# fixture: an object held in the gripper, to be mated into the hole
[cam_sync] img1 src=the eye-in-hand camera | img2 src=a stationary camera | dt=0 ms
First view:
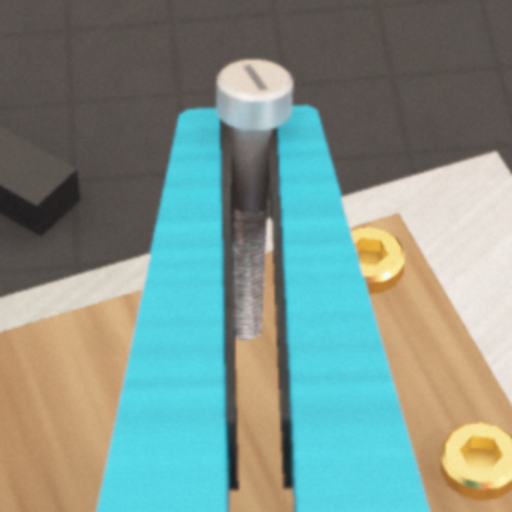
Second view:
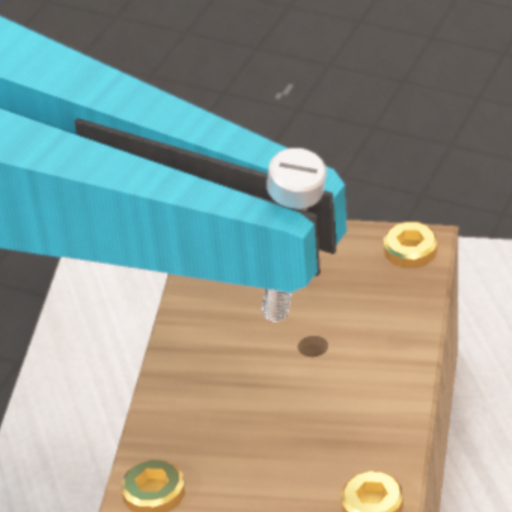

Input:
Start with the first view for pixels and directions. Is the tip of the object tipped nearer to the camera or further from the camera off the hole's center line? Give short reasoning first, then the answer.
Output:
If it were straight, the object would be seen about 39° from end-on
It's seen about 52° from end-on
Its top leans 52 - 39 = 13° further from the camera, so its tip points nearer to the camera
Answer: Nearer
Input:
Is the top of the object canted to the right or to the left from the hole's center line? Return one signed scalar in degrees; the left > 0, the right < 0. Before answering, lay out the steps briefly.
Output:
Tip at (244, 329)
20 mm back along its center line: (253, 121)
If it were straight, that would be at (237, 158)
The difference has a component of 19.5 px to the right
At about 13.25 px/mm, that's 19.5 / 13.25 = 1.5 mm
Its top leans asin(1.5 / 20) = 4° that way, so its tip points to the left
Answer: -4
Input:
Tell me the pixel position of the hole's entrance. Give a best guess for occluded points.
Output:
(159, 423)
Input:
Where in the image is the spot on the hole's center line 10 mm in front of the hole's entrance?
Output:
(152, 349)
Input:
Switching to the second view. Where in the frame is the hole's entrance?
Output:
(313, 346)
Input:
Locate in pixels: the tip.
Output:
(275, 311)
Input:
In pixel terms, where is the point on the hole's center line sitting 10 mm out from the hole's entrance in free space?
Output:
(308, 283)
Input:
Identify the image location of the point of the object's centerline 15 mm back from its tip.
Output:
(289, 224)
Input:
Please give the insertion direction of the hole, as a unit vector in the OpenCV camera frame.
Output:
[-0.03, 0.73, 0.68]
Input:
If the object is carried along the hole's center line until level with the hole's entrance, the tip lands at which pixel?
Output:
(282, 389)
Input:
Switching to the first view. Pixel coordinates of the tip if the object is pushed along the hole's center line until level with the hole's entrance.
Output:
(247, 421)
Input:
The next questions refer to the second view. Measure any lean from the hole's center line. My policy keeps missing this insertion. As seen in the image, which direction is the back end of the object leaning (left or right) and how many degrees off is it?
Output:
Right, 9 degrees
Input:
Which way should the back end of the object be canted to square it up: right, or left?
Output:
It should be canted left.
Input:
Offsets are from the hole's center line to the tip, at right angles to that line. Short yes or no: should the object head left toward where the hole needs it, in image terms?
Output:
No
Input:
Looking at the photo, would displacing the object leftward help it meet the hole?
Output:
No
